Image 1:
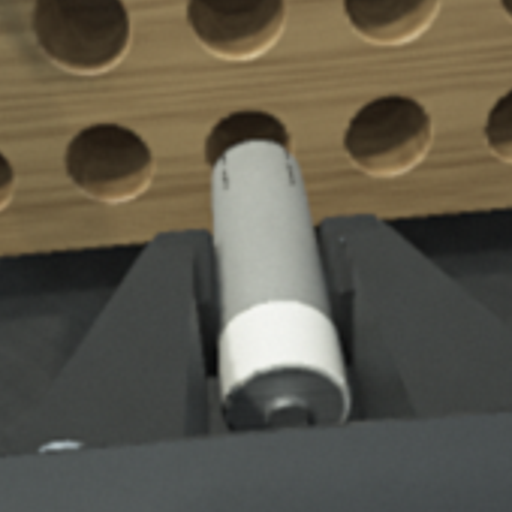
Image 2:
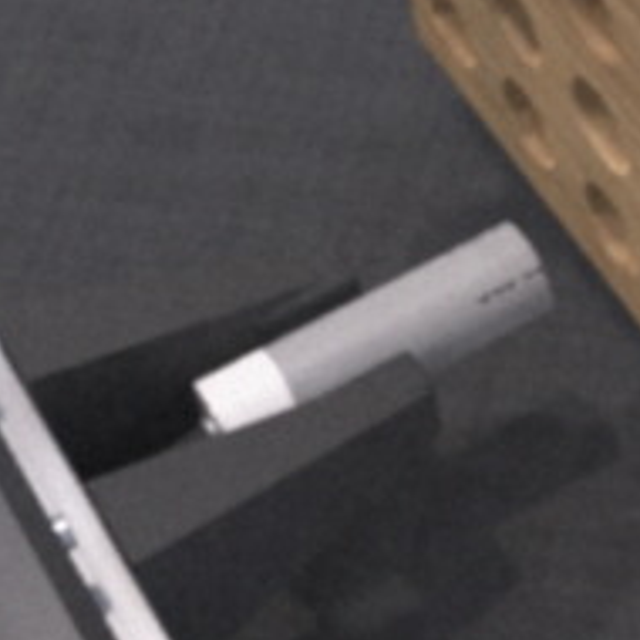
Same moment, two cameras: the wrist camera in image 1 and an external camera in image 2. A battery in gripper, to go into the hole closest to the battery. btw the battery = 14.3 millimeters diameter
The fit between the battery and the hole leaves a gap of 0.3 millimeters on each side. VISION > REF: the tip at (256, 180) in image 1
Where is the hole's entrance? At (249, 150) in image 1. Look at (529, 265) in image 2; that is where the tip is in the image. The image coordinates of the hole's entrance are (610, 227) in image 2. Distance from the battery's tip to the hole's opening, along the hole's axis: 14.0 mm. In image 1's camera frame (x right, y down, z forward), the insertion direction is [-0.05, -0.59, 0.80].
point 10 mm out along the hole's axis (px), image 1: (252, 179)
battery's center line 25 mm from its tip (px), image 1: (269, 274)
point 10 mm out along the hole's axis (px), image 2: (552, 258)
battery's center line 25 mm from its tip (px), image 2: (377, 345)
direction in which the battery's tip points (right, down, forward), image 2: [0.82, -0.44, 0.38]
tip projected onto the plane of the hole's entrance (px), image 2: (611, 222)
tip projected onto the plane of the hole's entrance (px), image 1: (251, 139)
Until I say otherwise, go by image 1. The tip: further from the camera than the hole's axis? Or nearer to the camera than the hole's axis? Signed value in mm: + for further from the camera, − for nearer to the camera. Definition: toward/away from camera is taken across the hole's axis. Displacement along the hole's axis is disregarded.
-2
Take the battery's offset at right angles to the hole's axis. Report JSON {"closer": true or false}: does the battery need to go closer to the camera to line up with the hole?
{"closer": false}
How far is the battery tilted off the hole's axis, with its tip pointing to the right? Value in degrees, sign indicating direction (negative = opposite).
0
